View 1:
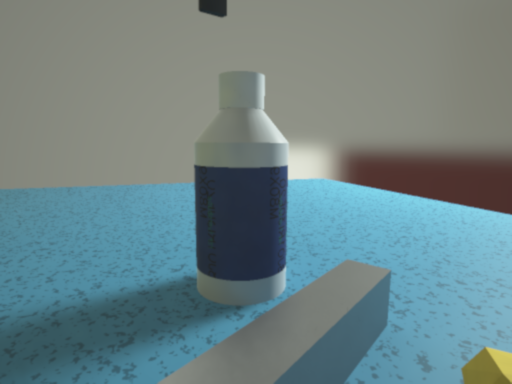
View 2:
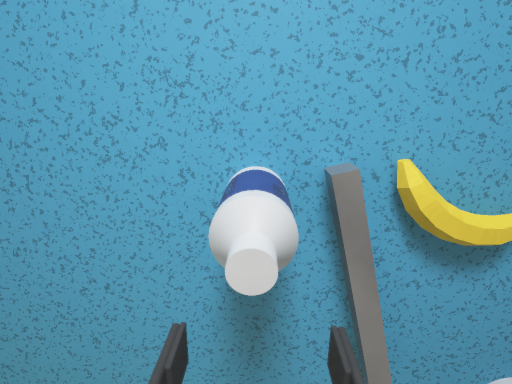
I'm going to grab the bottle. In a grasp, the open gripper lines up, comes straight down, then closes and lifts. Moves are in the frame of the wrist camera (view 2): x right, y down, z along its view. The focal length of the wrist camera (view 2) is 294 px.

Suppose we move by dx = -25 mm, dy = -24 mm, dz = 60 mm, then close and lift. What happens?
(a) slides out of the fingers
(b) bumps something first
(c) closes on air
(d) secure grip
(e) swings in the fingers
b

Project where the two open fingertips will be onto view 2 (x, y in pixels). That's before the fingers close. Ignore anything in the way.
(169, 249) and (261, 251)

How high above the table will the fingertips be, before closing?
112 mm

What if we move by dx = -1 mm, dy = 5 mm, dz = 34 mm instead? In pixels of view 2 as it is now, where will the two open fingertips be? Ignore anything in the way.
(201, 316) and (310, 318)

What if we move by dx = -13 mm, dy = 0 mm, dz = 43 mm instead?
(181, 300) and (283, 302)
